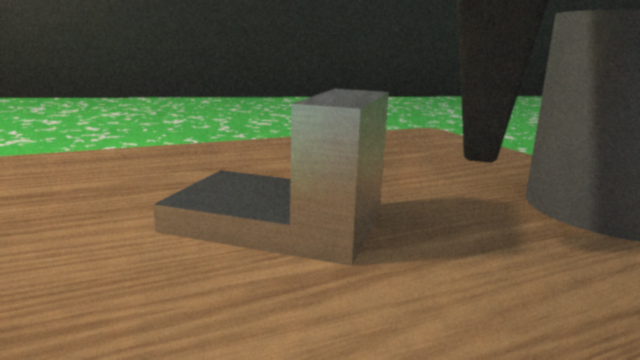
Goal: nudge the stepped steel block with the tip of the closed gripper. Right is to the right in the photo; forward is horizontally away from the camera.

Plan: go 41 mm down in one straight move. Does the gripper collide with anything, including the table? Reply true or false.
true
